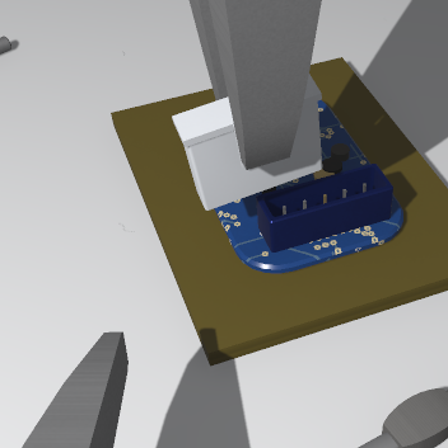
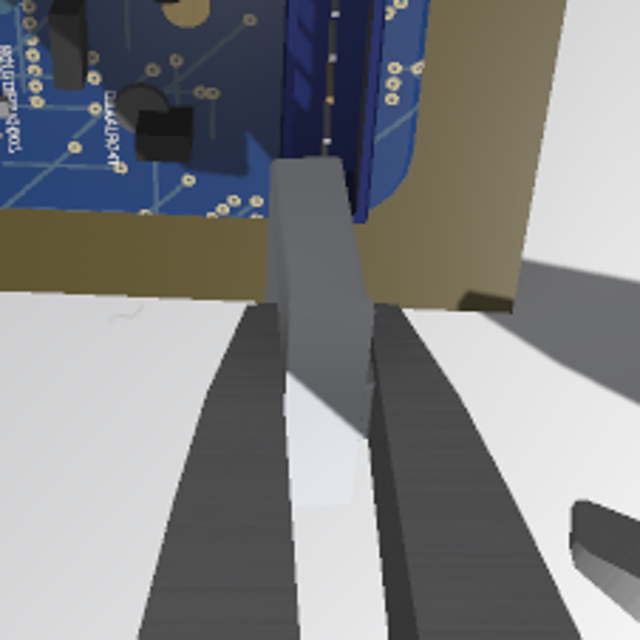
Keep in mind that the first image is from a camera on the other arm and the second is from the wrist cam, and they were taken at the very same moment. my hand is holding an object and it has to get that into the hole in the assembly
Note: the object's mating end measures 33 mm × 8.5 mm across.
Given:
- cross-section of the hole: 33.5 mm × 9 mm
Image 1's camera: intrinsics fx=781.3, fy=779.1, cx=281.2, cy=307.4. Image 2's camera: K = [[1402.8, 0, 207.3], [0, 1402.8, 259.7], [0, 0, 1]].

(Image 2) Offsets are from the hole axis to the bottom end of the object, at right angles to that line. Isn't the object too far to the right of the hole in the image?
No

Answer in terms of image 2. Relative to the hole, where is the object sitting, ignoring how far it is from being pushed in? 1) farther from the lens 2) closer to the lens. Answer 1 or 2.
1

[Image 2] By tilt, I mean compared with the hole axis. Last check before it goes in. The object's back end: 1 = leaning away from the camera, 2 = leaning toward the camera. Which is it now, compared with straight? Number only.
1

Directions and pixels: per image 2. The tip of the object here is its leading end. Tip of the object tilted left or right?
Left

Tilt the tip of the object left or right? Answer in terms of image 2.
Right

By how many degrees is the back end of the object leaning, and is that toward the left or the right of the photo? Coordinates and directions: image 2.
7°, toward the right.
